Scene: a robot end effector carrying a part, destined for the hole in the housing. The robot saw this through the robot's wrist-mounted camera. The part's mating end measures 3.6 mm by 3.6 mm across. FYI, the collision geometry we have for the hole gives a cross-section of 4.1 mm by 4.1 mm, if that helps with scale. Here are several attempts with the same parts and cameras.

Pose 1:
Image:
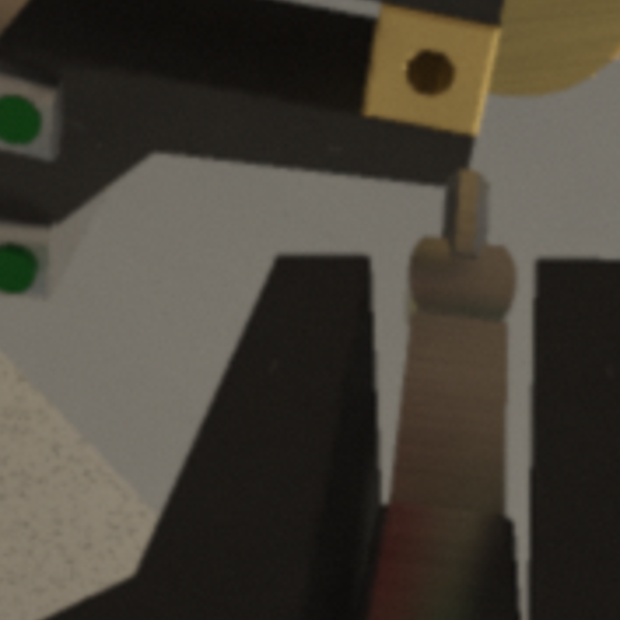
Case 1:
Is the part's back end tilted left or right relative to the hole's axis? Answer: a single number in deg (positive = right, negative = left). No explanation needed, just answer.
1
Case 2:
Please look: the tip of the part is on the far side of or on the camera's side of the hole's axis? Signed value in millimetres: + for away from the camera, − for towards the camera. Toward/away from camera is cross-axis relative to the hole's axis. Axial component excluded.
7.1
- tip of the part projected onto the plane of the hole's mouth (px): (470, 155)
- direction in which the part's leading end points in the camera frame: [0.01, -0.51, 0.86]

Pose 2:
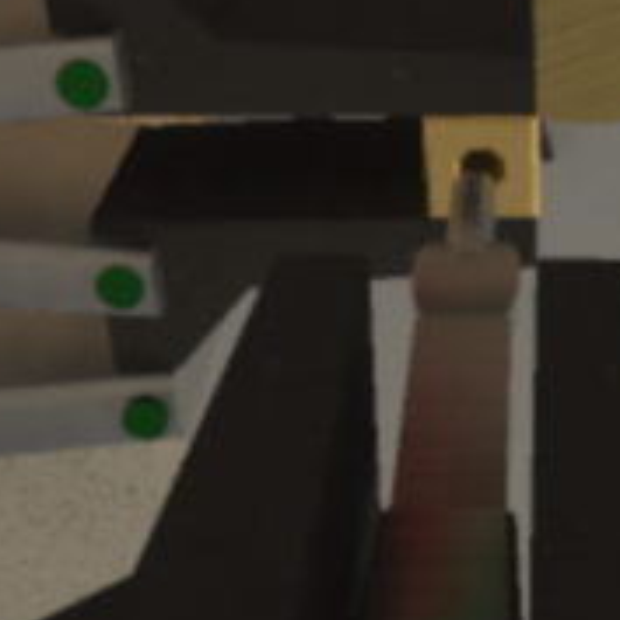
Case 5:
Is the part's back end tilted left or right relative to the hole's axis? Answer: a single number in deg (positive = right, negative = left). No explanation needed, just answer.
0
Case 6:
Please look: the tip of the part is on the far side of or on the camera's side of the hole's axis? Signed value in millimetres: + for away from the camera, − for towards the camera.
-2.5
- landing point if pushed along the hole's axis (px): (478, 143)
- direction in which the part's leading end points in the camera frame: [0.02, -0.51, 0.86]

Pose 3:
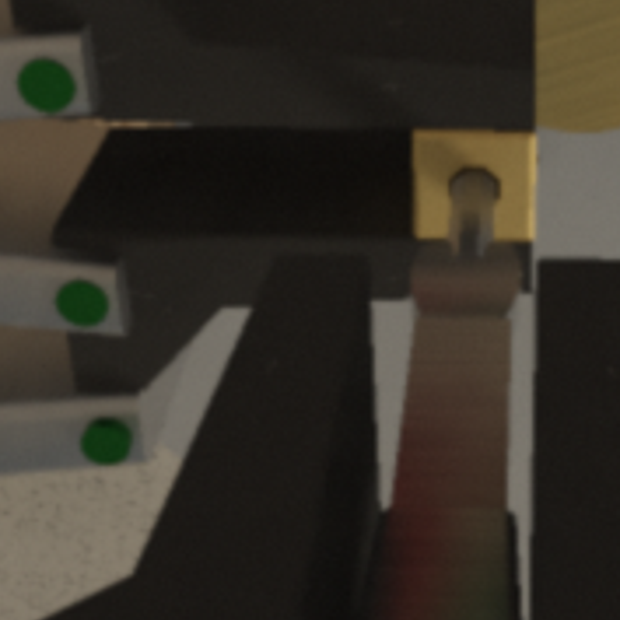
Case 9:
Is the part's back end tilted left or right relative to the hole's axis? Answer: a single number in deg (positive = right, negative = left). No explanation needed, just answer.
0
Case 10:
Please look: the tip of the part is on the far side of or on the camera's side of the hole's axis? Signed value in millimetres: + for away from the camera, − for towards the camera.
0.0
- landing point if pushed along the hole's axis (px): (474, 188)
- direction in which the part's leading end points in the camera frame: [0.02, -0.51, 0.86]
